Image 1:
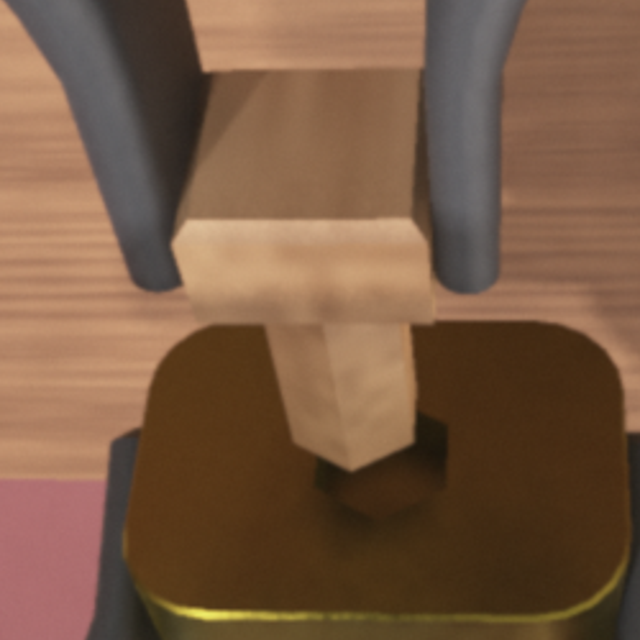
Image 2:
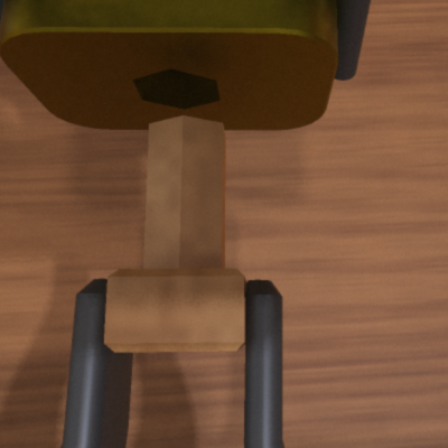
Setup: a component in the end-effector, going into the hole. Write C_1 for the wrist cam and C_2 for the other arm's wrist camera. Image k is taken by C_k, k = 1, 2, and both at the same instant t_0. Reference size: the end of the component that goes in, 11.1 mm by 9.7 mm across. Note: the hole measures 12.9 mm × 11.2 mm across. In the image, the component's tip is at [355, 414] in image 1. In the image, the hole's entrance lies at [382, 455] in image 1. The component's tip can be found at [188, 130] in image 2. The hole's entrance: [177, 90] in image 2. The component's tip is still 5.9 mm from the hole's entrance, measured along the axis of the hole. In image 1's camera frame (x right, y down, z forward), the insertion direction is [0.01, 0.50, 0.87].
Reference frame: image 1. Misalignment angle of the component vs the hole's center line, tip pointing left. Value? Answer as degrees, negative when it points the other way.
-1

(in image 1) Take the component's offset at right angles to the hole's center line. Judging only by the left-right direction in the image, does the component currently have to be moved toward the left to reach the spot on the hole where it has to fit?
No
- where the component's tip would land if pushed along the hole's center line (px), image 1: [361, 454]

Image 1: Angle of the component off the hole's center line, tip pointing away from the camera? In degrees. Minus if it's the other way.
-1
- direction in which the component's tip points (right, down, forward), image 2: [-0.01, -0.97, 0.24]
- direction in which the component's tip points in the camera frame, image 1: [0.03, 0.51, 0.86]
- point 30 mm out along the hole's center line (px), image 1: [349, 202]
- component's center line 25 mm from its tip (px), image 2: [184, 319]
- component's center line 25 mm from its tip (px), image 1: [315, 185]
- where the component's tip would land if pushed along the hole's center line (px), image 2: [190, 90]
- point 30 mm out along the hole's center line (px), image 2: [166, 311]
